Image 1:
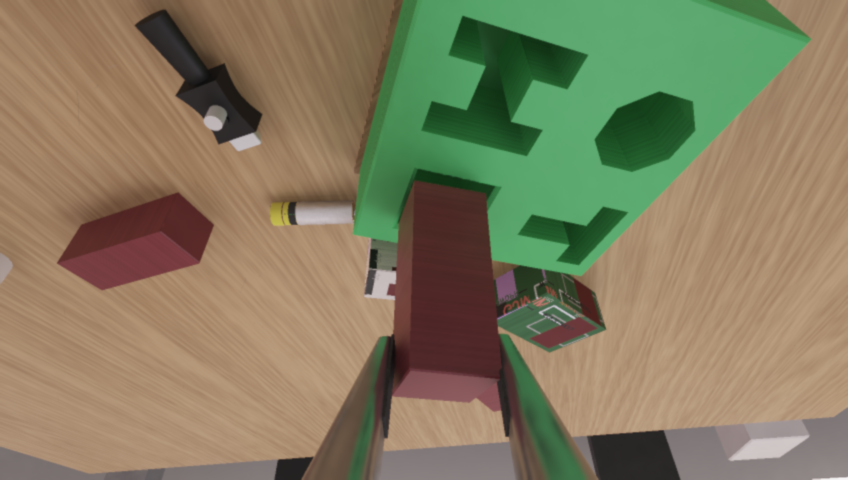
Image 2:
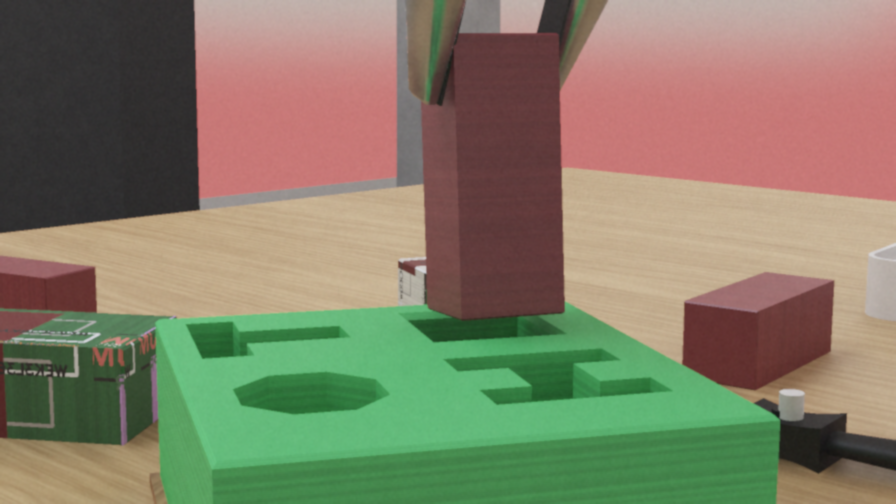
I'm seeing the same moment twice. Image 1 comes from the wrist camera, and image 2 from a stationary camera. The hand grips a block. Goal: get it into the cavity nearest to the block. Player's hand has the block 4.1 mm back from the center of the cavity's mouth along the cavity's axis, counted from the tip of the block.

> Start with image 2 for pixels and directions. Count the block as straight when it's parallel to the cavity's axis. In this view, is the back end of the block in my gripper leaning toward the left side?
Yes

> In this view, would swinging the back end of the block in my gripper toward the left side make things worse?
Yes

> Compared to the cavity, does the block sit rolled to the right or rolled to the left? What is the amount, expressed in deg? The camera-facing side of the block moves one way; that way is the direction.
Right, 2.2 deg

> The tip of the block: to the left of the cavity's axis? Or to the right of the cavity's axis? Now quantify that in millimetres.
Right, 4 mm

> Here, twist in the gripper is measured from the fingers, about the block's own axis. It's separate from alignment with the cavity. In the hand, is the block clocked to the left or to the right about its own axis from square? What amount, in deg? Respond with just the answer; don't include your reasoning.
Left, 17.3 deg

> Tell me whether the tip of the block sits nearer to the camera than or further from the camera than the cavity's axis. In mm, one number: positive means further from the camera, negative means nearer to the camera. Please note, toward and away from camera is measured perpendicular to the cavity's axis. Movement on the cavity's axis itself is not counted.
-2

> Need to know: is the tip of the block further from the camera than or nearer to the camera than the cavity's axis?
Nearer

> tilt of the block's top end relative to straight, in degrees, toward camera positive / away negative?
-5.3°

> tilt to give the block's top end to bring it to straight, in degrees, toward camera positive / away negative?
+5.3°
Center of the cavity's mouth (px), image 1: (444, 208)
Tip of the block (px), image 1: (440, 208)
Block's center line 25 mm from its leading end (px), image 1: (440, 254)
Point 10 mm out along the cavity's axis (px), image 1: (445, 224)
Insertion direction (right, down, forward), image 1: [-0.01, -0.77, 0.64]
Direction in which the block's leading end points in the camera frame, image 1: [0.01, -0.83, 0.56]
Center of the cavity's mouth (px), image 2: (480, 323)
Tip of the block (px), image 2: (494, 311)
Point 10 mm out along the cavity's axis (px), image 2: (480, 290)
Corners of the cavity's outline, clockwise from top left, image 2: (405, 314), (517, 307), (558, 332), (438, 340)
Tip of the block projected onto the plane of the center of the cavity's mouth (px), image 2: (494, 325)
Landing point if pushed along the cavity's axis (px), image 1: (439, 202)

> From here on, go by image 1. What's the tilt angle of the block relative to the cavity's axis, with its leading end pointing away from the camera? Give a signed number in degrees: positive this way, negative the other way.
-5.5

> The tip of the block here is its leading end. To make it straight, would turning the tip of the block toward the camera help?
No
